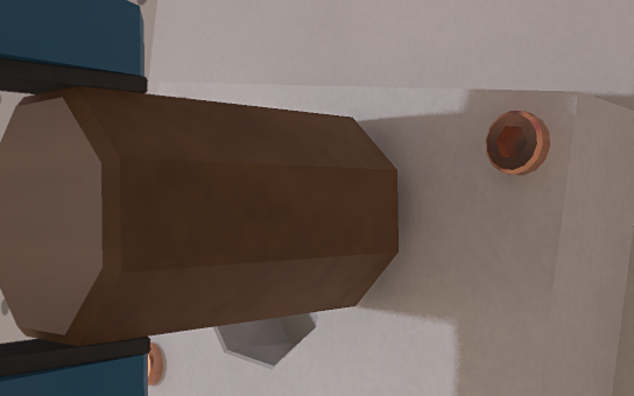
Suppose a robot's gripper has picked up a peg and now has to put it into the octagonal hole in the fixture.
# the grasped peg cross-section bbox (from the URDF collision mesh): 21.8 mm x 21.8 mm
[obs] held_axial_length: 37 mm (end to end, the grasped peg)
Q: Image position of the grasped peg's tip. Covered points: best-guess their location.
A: (331, 211)

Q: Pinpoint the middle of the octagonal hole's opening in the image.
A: (257, 275)

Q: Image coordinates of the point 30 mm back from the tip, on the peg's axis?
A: (112, 215)

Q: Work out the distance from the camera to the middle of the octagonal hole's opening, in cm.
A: 11.0 cm

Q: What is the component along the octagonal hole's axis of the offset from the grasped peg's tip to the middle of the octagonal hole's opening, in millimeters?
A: 1.8 mm

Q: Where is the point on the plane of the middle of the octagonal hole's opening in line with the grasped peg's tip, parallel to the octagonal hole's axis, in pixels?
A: (340, 212)

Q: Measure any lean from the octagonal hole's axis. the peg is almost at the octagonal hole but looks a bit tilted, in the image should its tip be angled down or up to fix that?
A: its tip should be angled down.

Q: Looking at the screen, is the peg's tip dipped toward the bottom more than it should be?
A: No

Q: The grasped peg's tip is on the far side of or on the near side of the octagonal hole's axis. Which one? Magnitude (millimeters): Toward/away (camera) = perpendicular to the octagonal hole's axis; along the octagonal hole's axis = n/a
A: near side, 14.5 mm

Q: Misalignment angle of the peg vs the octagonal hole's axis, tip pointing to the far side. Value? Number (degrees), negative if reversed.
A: -1

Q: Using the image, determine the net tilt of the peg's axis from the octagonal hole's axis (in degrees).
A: 3°
